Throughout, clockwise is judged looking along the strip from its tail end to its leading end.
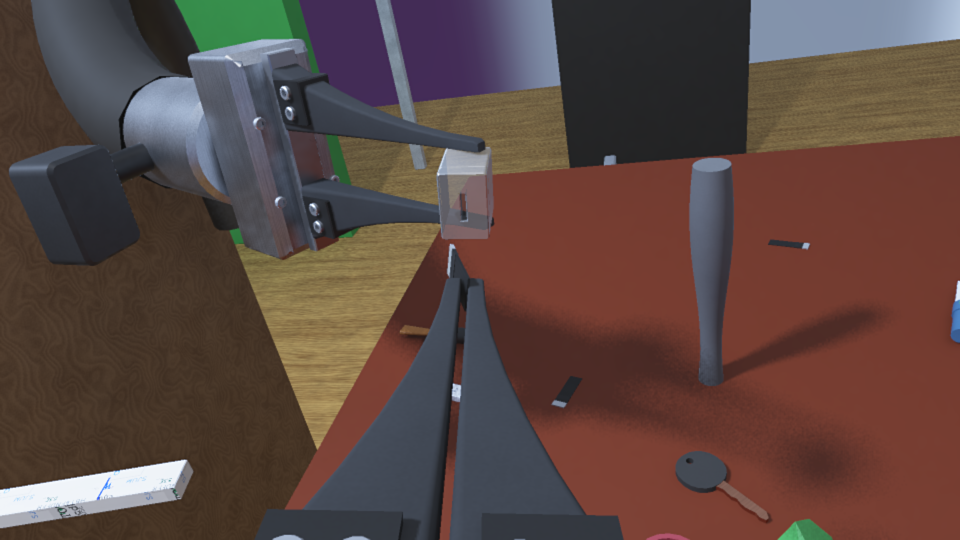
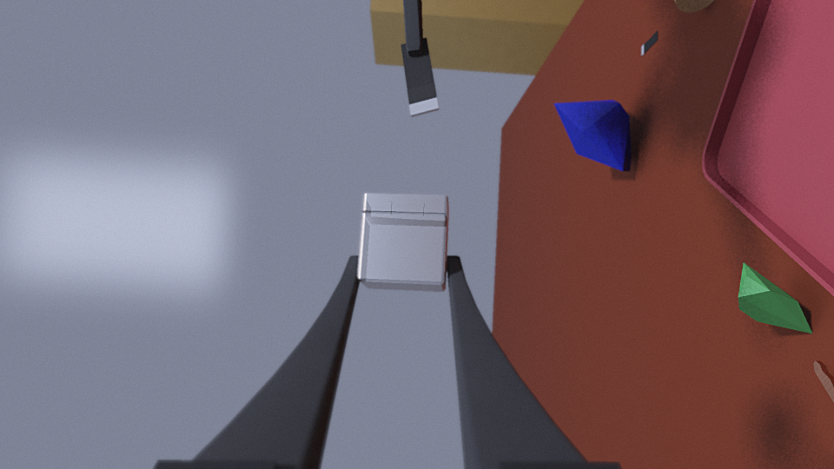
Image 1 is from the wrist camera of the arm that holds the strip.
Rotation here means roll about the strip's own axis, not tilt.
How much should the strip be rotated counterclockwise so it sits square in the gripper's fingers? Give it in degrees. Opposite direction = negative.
5.1
